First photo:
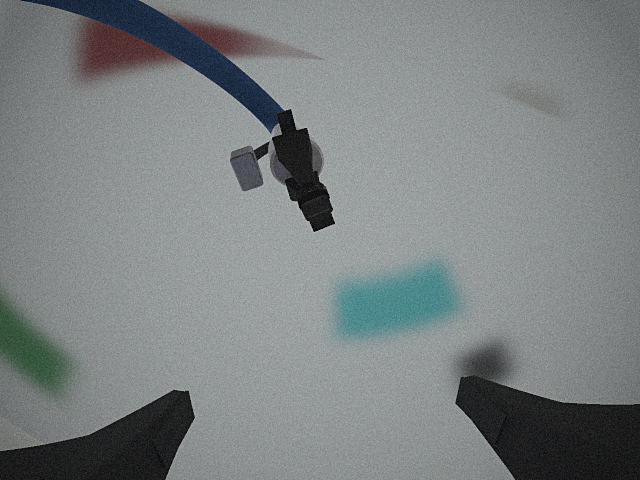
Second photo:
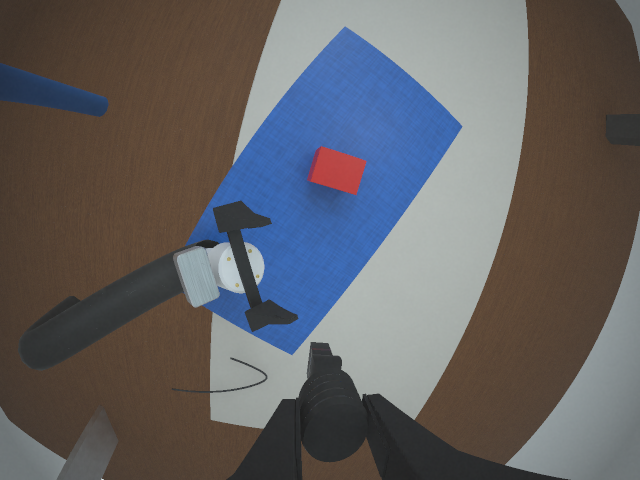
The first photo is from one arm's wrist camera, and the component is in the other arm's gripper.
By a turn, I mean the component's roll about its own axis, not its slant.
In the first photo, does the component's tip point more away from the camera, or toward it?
toward
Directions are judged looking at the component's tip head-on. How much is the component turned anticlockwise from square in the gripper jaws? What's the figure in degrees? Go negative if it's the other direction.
7
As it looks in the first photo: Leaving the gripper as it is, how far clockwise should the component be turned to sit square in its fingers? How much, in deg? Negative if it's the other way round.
7
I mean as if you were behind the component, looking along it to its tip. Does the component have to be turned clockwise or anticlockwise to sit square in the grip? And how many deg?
anticlockwise, 7°
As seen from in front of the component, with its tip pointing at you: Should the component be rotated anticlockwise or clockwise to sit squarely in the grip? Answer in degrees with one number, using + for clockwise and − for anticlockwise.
7
